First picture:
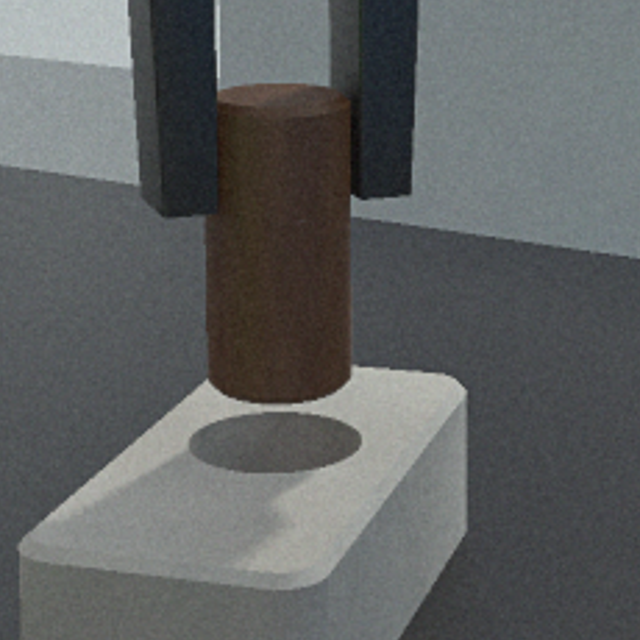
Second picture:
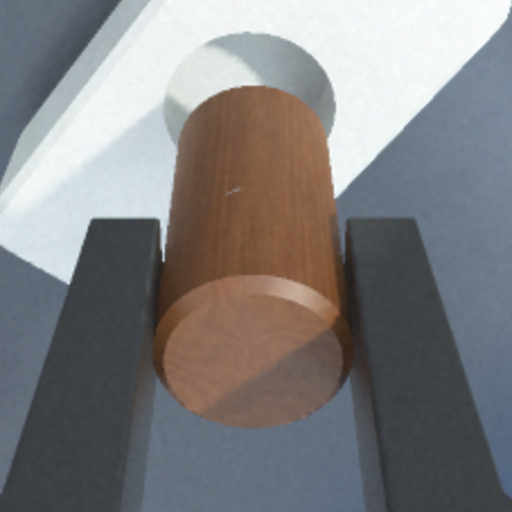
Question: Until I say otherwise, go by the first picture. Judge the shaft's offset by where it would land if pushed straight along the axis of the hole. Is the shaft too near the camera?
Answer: Yes
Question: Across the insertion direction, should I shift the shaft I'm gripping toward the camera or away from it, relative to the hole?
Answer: I should shift it away from the camera.
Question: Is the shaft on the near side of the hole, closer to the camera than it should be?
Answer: Yes
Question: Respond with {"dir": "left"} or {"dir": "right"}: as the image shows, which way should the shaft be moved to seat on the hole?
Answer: {"dir": "left"}
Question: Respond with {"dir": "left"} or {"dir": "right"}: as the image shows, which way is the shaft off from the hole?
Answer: {"dir": "right"}
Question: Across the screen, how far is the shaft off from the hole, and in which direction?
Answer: 0.9 mm to the right
